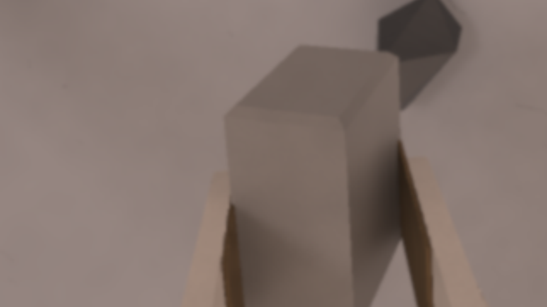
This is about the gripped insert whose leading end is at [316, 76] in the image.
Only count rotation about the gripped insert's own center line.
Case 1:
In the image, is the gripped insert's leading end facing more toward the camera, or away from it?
Toward
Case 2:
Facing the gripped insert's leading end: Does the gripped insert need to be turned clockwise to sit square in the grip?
No
